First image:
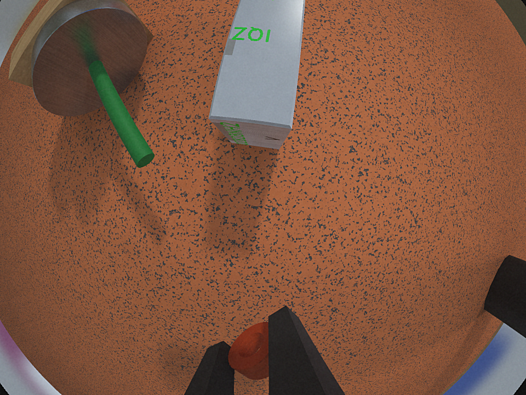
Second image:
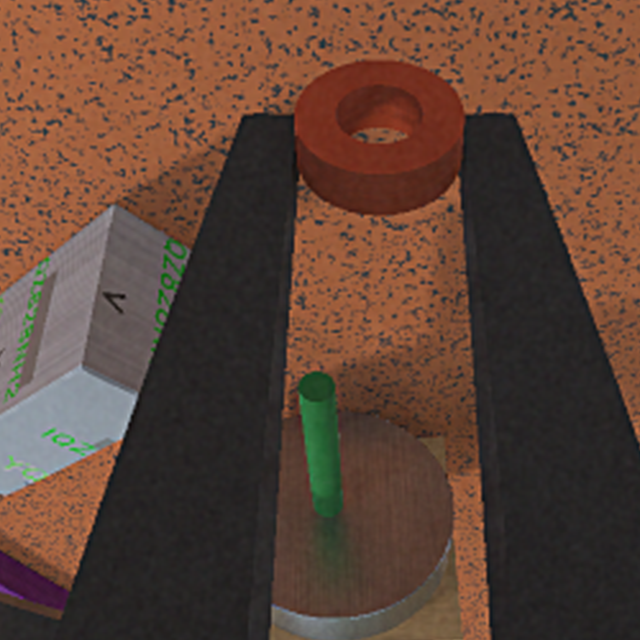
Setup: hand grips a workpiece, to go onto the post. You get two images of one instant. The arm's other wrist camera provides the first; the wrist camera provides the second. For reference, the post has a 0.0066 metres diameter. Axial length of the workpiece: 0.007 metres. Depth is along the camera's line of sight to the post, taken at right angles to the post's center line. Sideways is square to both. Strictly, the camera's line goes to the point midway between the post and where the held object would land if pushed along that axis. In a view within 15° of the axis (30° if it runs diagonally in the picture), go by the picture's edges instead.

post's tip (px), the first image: (145, 160)
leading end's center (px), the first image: (250, 344)
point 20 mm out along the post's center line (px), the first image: (182, 213)
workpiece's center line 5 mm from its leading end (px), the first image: (260, 352)
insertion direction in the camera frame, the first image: [-0.62, -0.79, -0.06]
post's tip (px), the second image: (316, 386)
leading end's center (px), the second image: (379, 156)
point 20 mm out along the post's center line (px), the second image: (310, 323)
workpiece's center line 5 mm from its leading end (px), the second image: (379, 127)
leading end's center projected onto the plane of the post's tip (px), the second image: (378, 416)
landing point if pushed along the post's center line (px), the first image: (112, 183)
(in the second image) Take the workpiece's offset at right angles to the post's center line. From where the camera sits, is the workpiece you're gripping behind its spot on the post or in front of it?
In front
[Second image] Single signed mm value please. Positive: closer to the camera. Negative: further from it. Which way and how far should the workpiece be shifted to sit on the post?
-7
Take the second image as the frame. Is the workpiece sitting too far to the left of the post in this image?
No
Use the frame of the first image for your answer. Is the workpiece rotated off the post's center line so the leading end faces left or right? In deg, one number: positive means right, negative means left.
0
